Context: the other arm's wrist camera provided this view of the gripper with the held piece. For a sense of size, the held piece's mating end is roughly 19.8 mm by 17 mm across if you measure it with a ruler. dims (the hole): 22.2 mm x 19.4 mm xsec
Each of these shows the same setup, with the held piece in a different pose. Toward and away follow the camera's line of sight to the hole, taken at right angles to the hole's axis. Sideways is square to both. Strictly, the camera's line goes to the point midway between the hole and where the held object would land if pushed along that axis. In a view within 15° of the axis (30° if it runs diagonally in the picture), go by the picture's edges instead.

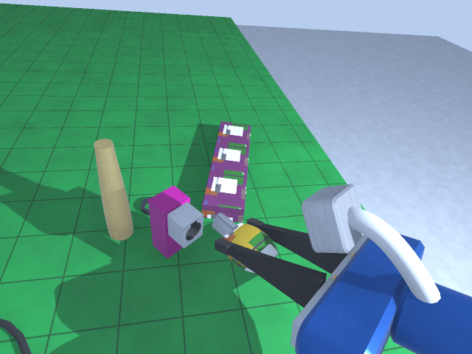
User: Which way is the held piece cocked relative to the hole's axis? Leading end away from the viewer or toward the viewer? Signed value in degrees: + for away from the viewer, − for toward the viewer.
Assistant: -3.1

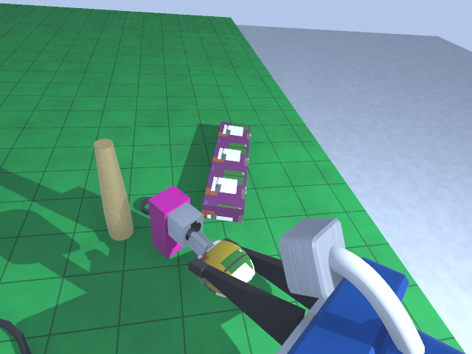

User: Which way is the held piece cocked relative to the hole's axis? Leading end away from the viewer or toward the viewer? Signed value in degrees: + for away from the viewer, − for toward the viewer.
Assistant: 6.4

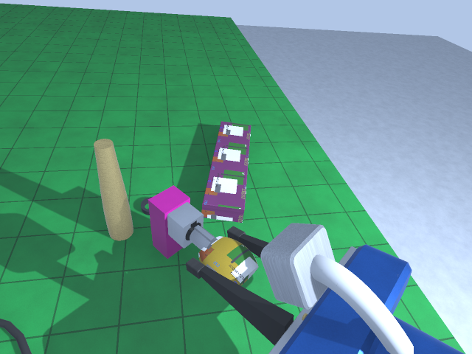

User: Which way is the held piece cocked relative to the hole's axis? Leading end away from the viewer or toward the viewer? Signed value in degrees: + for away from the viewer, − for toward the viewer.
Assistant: 0.0
